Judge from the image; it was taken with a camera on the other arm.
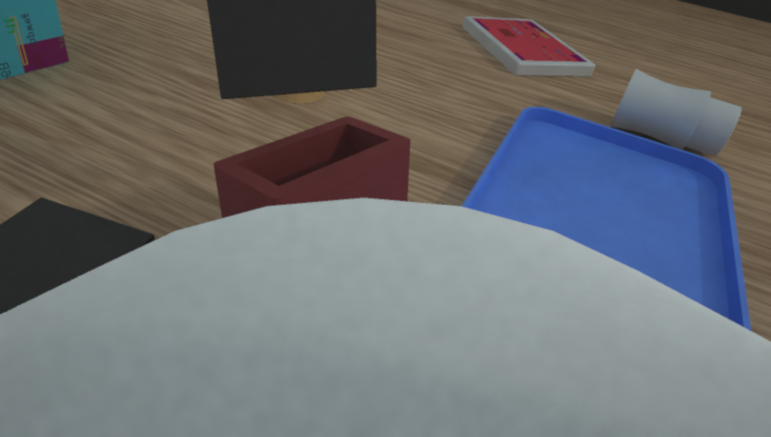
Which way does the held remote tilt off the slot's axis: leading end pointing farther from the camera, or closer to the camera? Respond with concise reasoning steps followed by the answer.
Leading end at [296, 85]
20 mm back along its center line: [291, 14]
If it were straight, that would be at [291, 15]
The difference has a component of 1.0 px farther from the camera
At about 0.7 px/mm, that's 1.0 / 0.7 = 1.4 mm
Its tail end leans asin(1.4 / 20) = 4° that way, so its leading end points closer to the camera
=> Closer
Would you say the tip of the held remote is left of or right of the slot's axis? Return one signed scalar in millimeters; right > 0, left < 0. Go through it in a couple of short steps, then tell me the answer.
Leading end at [296, 85], slot at [317, 151]
Gap along the axis ≈ 18.9 mm
Pushed straight in, it lands at [300, 144]
Its miss has a component of 16.3 px left
Scale that way ≈ 3.23 px/mm
Offset = 16.3 / 3.23 = 5.0 mm
=> -5.0
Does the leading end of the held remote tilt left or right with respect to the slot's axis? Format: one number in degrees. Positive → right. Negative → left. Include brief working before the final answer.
Leading end at [296, 85]
20 mm back along its center line: [291, 14]
If it were straight, that would be at [291, 15]
The difference has a component of 0.9 px left
At about 3.61 px/mm, that's 0.9 / 3.61 = 0.2 mm
Its tail end leans asin(0.2 / 20) = 1° that way, so its leading end points right
=> 1
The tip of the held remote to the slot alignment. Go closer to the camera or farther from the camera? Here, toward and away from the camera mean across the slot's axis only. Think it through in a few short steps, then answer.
Leading end at [296, 85], slot at [317, 151]
Gap along the axis ≈ 18.9 mm
Pushed straight in, it lands at [300, 144]
Its miss has a component of 7.2 px farther from the camera
Scale that way ≈ 1.3 px/mm
Offset = 7.2 / 1.3 = 5.5 mm
=> Closer
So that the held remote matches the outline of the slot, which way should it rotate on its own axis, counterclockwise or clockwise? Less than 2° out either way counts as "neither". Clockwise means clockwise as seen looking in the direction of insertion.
Counterclockwise
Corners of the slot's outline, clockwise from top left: [236, 163], [347, 123], [389, 139], [278, 186]
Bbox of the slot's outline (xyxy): [236, 123, 389, 186]
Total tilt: 4°
